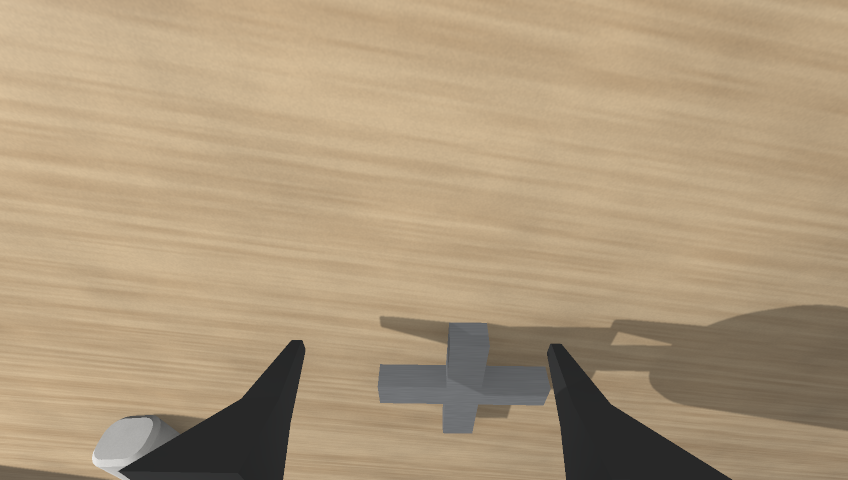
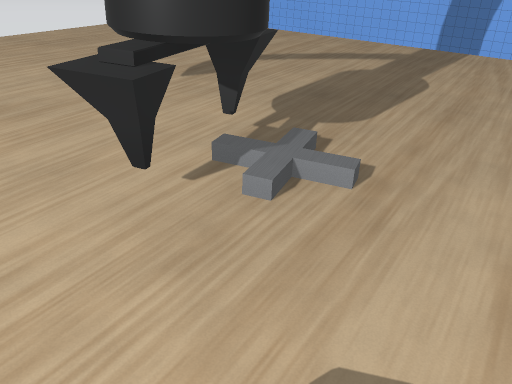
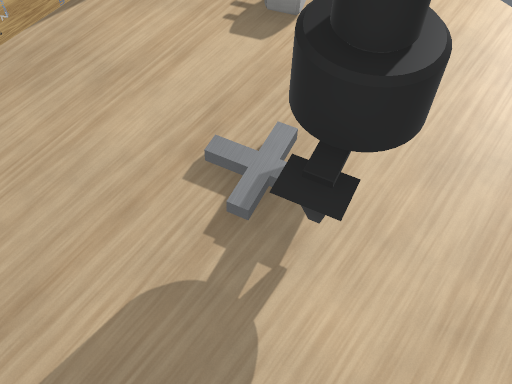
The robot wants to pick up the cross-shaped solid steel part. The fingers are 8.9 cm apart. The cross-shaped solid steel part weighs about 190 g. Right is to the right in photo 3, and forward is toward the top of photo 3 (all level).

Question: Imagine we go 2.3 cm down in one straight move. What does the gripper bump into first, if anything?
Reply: The table
